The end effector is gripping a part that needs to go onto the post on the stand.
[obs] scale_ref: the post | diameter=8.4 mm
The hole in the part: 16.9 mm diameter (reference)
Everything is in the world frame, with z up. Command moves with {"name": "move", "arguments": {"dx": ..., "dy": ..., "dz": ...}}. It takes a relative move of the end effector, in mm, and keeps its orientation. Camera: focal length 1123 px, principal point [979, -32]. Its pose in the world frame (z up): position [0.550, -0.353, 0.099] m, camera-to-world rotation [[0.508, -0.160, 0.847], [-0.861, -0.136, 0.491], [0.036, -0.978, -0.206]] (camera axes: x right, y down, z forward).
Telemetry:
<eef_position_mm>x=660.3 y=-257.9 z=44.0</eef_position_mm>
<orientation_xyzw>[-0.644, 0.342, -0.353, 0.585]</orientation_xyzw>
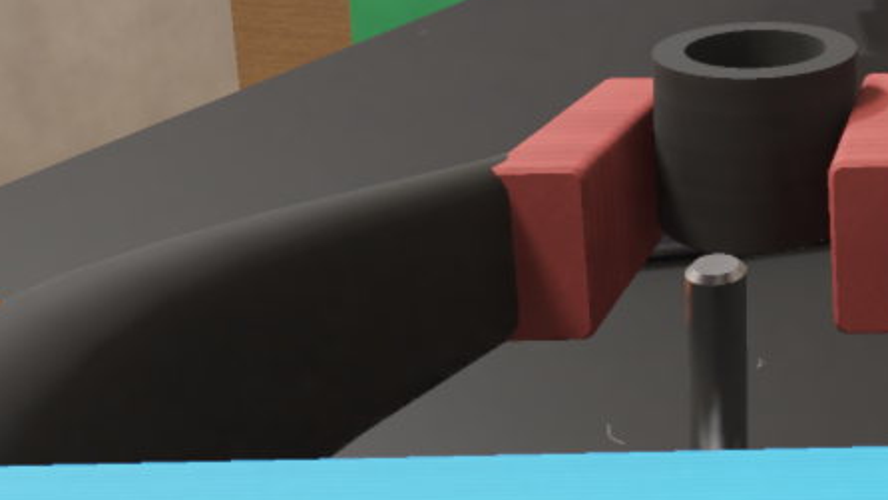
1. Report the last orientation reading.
[-0.644, 0.342, -0.353, 0.585]

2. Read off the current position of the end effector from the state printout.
x=660.3 y=-257.9 z=44.0

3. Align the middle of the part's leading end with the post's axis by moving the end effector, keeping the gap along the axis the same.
{"name": "move", "arguments": {"dx": 7.4, "dy": 14.5, "dz": 0.0}}
